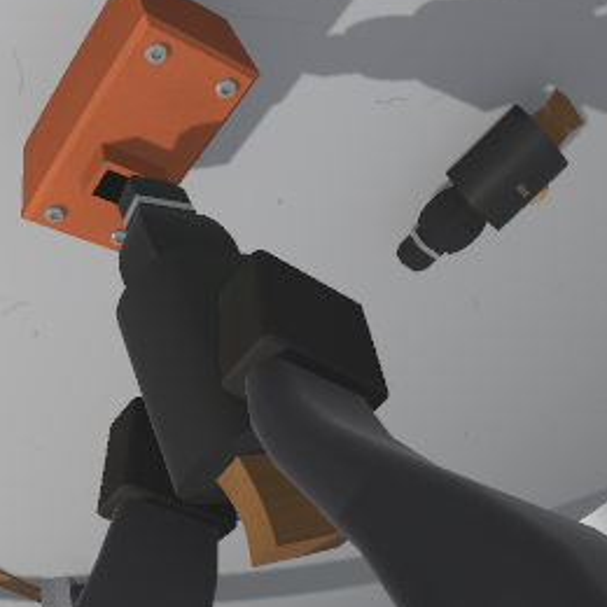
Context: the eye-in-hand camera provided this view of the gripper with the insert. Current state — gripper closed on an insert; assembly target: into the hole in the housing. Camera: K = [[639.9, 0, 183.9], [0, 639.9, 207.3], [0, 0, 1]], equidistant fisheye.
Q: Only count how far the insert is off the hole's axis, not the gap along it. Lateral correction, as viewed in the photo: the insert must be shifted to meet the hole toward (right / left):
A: Left
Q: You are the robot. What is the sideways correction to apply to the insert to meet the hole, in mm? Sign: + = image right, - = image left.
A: -4.1 mm
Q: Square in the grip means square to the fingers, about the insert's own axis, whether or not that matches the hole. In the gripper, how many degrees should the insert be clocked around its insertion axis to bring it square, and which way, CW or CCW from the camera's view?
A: 8° CW
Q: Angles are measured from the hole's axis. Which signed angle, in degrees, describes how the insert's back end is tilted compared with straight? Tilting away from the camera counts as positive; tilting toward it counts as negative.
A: +3°
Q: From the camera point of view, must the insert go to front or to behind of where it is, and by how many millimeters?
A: To behind, 3.0 mm
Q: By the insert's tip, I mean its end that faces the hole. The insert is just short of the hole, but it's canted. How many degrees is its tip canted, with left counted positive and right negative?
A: +8°
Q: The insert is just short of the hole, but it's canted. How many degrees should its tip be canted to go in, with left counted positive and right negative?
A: -8°
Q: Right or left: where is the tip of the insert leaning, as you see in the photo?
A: left
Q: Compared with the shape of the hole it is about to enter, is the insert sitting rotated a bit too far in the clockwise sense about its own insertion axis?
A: No
